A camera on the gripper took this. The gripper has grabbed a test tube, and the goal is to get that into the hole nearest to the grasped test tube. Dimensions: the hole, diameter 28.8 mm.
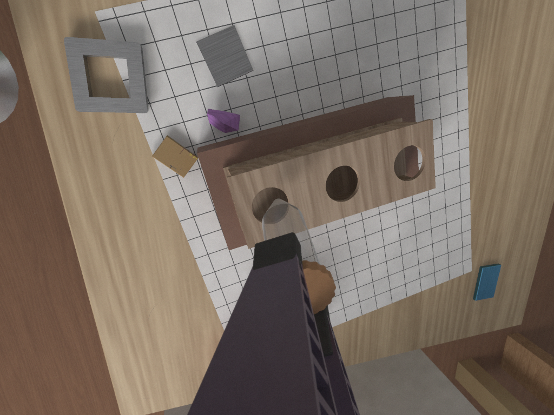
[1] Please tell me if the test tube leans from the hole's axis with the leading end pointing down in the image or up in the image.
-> up
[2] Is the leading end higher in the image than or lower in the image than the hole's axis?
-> higher
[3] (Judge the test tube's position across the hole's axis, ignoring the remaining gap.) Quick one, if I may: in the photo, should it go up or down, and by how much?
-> Down, 5 mm
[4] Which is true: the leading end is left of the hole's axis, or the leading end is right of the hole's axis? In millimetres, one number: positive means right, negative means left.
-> +3
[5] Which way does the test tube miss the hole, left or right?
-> right
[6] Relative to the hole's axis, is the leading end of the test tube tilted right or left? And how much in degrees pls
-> right, 6°
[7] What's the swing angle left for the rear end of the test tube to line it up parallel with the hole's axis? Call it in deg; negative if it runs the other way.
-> -6
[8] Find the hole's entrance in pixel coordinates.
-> (270, 206)
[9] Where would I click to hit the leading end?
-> (278, 202)
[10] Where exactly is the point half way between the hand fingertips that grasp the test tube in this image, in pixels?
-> (293, 273)
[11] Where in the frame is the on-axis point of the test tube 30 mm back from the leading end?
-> (284, 227)
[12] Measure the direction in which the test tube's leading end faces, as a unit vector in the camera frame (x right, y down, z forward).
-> [-0.12, -0.52, 0.84]
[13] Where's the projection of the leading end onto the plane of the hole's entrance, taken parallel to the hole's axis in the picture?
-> (275, 199)
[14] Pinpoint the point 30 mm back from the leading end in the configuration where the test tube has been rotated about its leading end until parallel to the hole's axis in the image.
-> (289, 216)
